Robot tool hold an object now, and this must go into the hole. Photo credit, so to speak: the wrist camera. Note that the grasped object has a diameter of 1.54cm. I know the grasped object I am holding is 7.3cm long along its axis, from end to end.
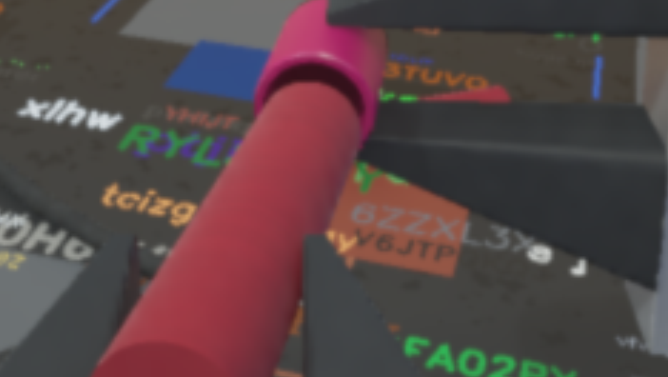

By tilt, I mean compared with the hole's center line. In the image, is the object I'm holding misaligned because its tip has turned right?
Yes
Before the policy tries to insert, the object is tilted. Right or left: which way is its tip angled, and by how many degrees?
Right, 4 degrees
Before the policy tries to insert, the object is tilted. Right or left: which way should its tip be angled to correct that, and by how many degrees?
Left, 4 degrees
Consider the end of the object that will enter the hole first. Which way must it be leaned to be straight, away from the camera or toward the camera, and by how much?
Toward the camera, 4°
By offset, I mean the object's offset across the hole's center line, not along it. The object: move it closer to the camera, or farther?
Farther
